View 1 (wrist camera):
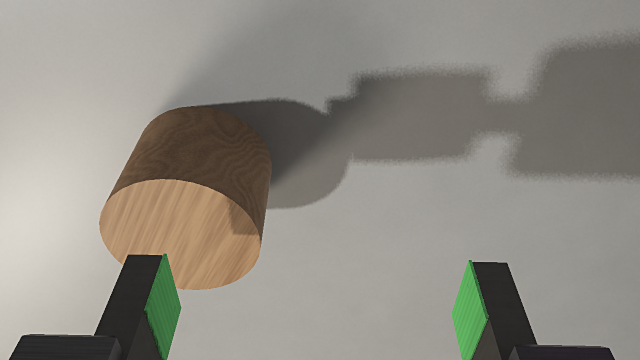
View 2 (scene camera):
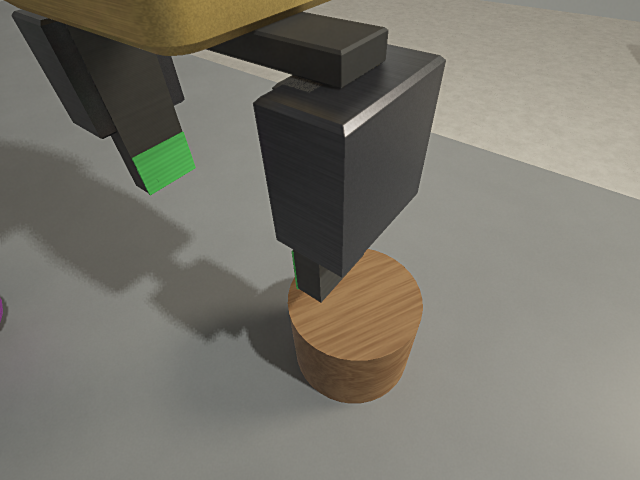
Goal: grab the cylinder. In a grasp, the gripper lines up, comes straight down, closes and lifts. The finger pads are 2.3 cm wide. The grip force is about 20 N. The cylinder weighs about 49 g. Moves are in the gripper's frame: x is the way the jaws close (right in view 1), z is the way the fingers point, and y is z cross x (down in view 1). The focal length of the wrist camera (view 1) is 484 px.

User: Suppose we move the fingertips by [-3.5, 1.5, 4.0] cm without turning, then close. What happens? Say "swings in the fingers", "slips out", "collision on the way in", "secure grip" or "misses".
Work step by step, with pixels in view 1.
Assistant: Open fingertips: [108, 214] and [324, 219]
Their height above the table: 2.6 cm
Way in: clear.
The fingers overlap it by 1.4 cm from their tips.
Width at the pads: 5.0 cm
Once gripped, the pads press on it head-on.
Weight: about 49 g
Center of mass: [194, 198], 0.3 cm horizontally from the middle of where it's gripped
The pads can hold that.
Answer: secure grip
